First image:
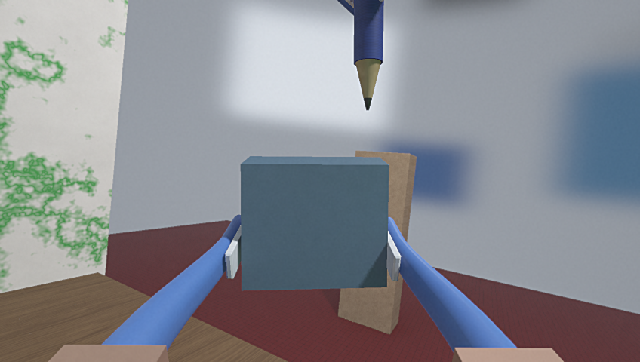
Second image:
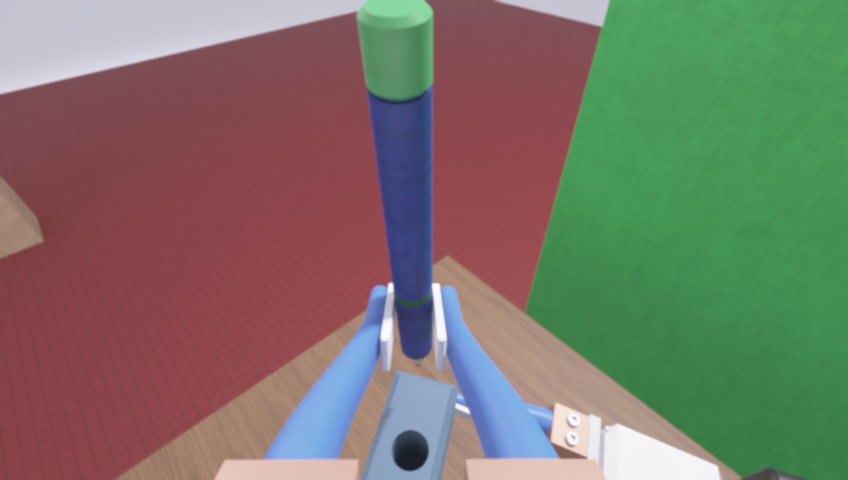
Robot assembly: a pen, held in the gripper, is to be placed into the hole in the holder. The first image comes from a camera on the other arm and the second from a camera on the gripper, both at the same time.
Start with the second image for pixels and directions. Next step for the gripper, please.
Shift the pen 5.8 mm left and 22.3 mm to the near side. Then push it straight in.
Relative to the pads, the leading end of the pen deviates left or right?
right
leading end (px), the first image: (367, 110)
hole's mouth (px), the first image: (302, 157)
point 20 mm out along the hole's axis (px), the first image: (302, 96)
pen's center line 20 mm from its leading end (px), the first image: (368, 51)
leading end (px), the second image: (417, 365)
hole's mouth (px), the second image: (410, 450)
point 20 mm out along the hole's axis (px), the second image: (407, 433)
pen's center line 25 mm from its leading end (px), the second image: (415, 331)
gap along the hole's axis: 16.6 mm
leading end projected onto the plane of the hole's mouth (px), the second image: (419, 383)
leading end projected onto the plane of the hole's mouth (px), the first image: (366, 158)
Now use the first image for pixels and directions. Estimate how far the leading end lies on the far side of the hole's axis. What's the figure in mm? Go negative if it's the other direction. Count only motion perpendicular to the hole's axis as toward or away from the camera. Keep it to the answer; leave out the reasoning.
5.9
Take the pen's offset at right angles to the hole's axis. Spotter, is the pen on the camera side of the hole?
No
